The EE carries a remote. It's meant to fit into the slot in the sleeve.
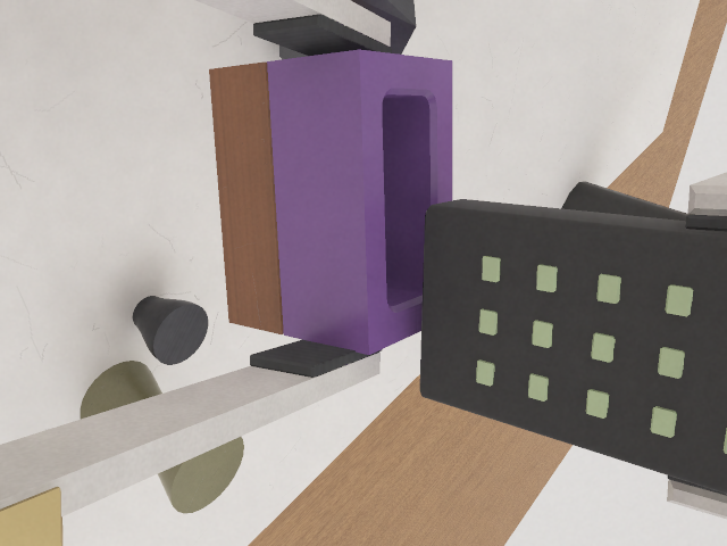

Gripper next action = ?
Tilt the remote's back end 3° toward the top of the picture, pivoting on its tip. Move the remote 21.5 mm toward the top of the picture and 10.8 mm toward the viewer. Then guide it straight in.
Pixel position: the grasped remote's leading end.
(442, 297)
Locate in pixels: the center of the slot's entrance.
(412, 201)
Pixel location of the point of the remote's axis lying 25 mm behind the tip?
(542, 318)
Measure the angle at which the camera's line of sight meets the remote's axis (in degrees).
60
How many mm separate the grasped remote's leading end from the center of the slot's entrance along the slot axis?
3.9 mm
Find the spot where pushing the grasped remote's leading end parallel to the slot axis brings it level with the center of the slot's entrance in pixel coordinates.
(428, 295)
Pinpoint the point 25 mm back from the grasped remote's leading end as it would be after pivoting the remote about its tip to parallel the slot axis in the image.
(542, 313)
